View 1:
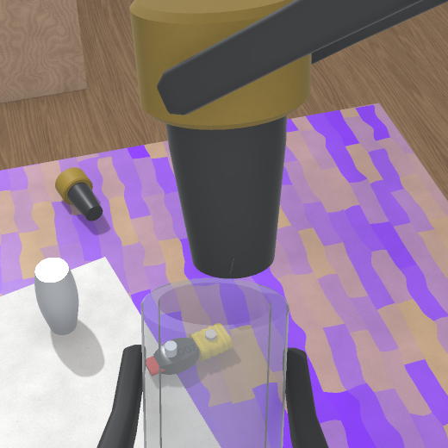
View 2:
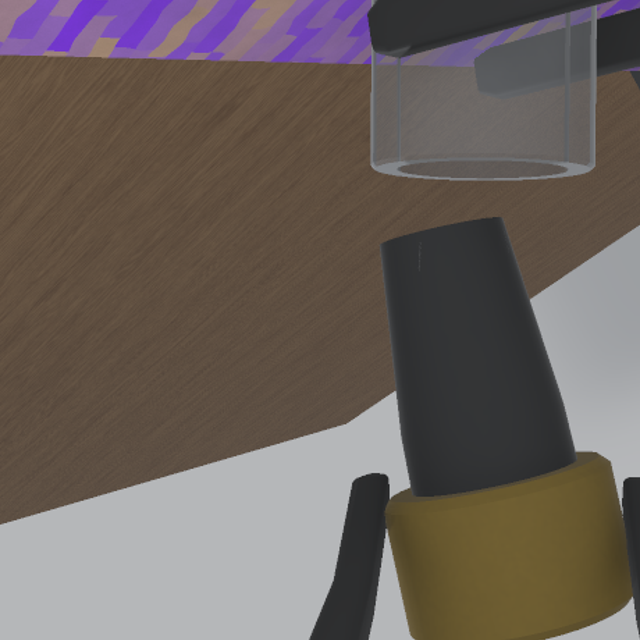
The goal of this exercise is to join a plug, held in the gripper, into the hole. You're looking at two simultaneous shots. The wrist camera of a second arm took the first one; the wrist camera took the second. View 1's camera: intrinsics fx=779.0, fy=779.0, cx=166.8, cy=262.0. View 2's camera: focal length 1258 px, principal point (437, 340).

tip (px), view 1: (233, 256)
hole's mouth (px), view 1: (214, 302)
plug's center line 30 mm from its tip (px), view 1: (223, 76)
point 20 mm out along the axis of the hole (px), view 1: (216, 181)
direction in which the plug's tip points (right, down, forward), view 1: [0.09, 0.85, 0.52]
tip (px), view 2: (441, 231)
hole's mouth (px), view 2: (482, 170)
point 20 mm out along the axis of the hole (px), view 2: (481, 357)
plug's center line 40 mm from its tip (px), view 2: (521, 601)
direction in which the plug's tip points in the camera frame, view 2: [-0.21, -0.98, 0.00]
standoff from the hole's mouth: 6.7 mm
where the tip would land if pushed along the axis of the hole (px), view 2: (441, 168)
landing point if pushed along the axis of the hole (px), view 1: (232, 294)
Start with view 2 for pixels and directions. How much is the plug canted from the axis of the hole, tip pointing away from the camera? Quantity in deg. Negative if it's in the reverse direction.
1
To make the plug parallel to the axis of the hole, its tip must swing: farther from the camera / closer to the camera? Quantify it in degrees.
closer, 1°
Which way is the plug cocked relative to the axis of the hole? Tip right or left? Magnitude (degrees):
left, 13°
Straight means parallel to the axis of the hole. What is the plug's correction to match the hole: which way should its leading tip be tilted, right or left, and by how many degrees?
Right, 13 degrees
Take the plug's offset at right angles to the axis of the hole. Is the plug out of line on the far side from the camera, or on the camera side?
On the camera side, 1.3 mm.
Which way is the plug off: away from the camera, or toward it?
toward
